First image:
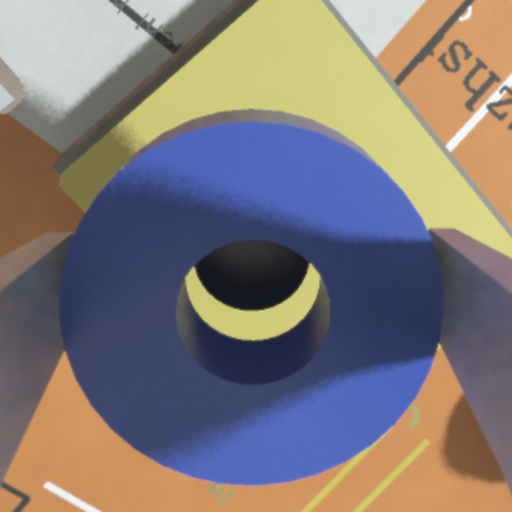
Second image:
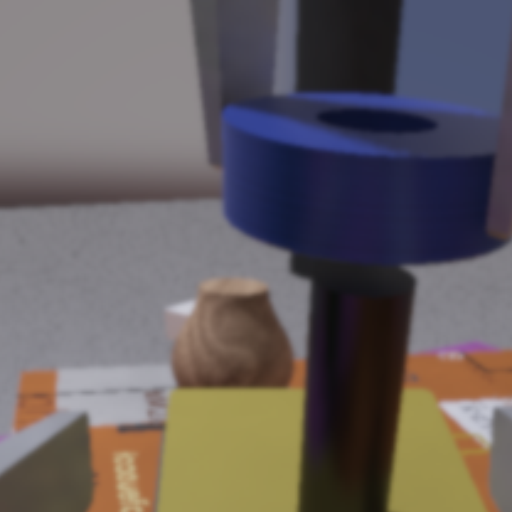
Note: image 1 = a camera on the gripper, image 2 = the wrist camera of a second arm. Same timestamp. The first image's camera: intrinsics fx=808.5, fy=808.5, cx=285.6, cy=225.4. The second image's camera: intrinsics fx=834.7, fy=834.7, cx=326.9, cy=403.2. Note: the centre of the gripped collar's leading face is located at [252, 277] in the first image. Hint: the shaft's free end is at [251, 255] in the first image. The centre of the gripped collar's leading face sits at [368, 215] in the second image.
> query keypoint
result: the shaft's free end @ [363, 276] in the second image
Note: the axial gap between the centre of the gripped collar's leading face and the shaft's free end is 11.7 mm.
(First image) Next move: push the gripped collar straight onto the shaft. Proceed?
Yes. It's lined up and straight, so guide it straight on.
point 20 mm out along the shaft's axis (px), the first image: [251, 293]
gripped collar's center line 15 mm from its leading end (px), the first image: [253, 309]
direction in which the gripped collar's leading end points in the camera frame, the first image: [-0.04, -0.24, 0.97]
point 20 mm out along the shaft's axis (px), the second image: [373, 169]
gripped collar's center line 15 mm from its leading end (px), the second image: [376, 130]
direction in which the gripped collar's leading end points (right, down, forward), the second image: [-0.06, 0.87, 0.49]
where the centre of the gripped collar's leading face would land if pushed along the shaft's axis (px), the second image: [363, 276]
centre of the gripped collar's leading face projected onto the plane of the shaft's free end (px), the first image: [253, 256]
